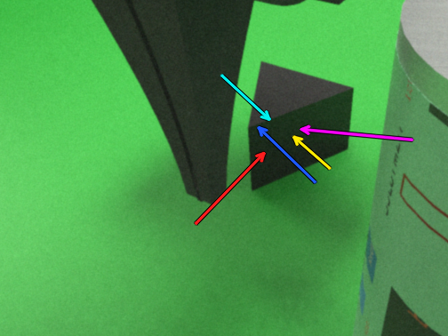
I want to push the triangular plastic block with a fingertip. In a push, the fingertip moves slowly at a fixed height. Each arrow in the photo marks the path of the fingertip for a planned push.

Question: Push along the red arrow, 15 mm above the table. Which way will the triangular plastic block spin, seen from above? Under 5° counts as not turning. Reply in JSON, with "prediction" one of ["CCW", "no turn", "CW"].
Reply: {"prediction": "no turn"}
